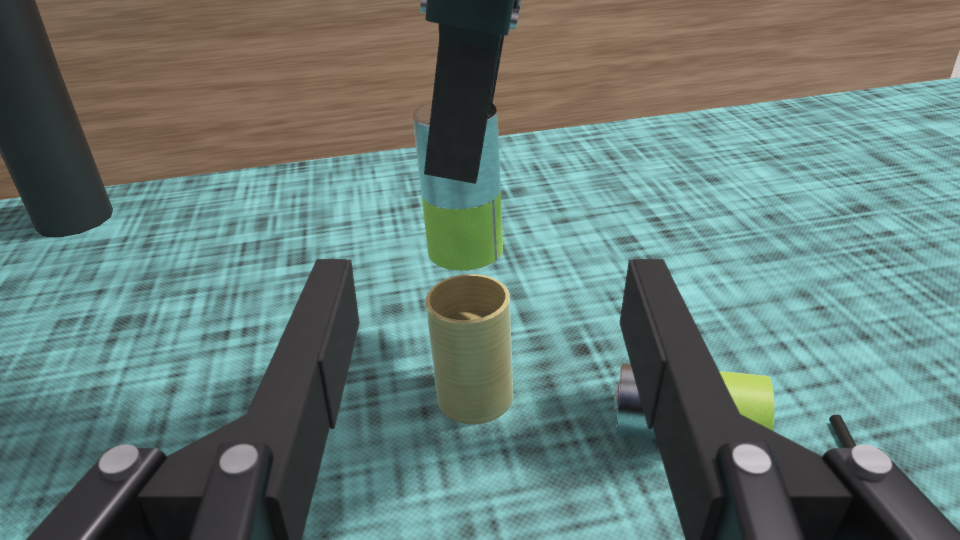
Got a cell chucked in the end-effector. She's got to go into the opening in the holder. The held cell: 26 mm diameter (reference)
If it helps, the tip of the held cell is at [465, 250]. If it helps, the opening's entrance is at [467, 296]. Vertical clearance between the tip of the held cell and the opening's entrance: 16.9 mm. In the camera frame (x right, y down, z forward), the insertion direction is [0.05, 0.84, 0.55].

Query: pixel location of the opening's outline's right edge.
[505, 293]
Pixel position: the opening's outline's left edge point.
[429, 299]
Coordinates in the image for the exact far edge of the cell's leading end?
[464, 232]
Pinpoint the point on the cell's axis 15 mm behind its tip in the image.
[462, 212]
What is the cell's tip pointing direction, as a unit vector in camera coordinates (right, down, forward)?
[0.05, 0.84, 0.55]
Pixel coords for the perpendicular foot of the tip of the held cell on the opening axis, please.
[464, 256]
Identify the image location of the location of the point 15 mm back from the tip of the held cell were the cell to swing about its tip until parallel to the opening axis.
[462, 212]
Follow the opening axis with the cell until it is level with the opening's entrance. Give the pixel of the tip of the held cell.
[468, 290]
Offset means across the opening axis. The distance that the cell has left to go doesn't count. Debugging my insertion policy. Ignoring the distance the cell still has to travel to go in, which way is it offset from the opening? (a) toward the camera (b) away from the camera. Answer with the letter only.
b
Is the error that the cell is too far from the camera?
Yes
